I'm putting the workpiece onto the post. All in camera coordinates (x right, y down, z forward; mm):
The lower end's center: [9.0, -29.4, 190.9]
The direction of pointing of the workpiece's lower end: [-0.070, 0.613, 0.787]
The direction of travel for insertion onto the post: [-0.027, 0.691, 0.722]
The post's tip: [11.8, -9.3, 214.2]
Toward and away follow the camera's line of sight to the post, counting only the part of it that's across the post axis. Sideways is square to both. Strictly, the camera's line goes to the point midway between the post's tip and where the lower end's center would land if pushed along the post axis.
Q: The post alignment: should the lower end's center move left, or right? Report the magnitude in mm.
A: right, 3.4 mm
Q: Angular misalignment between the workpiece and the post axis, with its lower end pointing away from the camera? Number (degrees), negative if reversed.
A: 5.6
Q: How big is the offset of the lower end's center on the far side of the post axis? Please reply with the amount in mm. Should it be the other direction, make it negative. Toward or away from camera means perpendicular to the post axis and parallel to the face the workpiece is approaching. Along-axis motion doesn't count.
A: -1.9
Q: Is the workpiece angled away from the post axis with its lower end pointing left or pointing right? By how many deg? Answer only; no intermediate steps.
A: left, 3.0°
